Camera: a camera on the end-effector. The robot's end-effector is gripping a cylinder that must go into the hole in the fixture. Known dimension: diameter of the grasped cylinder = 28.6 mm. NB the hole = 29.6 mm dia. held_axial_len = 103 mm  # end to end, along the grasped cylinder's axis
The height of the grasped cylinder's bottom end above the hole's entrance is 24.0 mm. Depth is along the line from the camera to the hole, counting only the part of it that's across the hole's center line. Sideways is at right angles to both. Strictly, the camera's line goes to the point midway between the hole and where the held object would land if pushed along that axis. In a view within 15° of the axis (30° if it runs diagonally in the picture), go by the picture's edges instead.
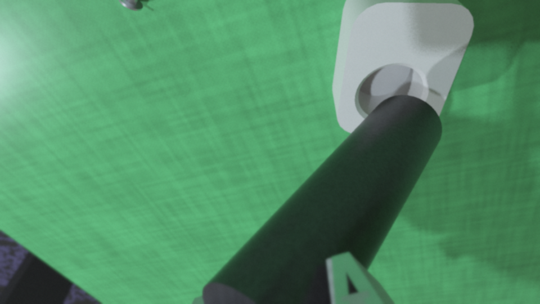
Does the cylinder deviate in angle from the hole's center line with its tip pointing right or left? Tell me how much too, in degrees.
26 degrees right
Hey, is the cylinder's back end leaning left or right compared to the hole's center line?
left
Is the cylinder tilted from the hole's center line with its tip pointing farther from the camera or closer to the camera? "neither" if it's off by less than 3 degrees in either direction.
farther
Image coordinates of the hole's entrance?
(391, 96)
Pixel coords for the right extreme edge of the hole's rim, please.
(423, 82)
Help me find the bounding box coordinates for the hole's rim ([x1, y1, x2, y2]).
[358, 67, 424, 121]
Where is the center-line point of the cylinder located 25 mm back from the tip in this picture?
(382, 156)
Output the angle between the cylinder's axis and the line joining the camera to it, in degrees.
31
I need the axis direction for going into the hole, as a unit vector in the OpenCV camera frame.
[0.05, -0.66, 0.75]
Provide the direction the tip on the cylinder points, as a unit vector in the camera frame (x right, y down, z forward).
[0.58, -0.48, 0.66]
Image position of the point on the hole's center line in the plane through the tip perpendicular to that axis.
(403, 127)
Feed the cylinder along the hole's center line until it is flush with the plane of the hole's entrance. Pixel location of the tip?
(391, 96)
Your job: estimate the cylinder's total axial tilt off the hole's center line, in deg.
33
